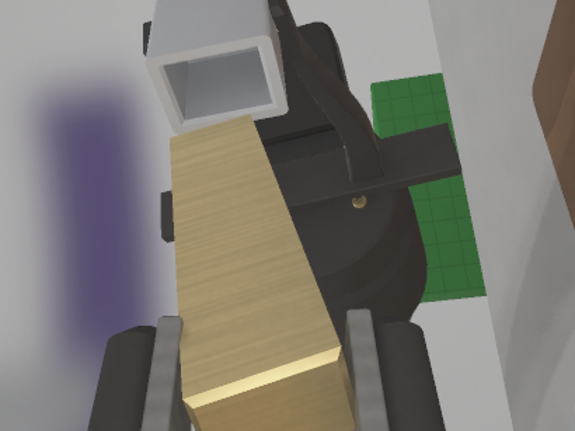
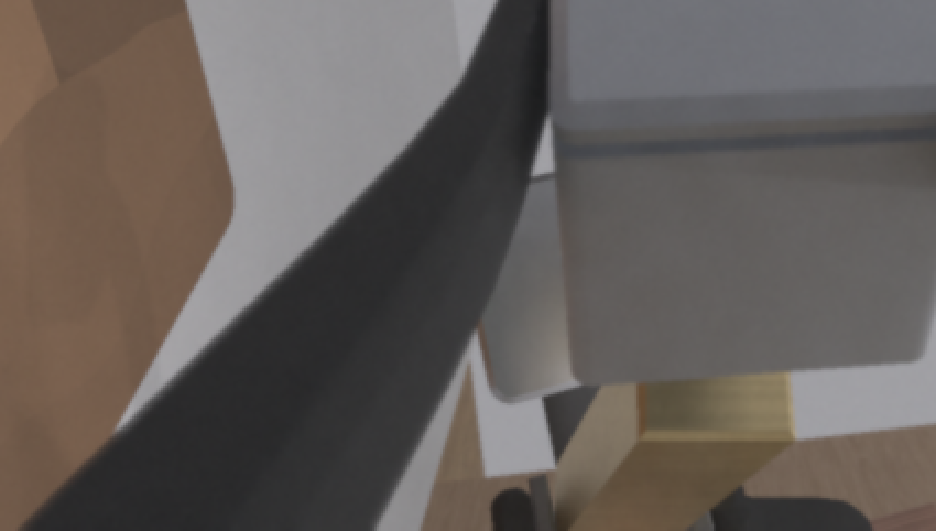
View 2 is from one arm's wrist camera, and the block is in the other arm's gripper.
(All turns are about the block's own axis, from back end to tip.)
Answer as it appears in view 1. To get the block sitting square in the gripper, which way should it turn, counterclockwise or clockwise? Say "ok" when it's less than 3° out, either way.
clockwise
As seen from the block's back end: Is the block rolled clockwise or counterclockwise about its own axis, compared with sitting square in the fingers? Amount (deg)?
12° counterclockwise
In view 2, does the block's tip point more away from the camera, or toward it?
toward
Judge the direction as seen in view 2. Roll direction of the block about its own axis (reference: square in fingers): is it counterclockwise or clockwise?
clockwise
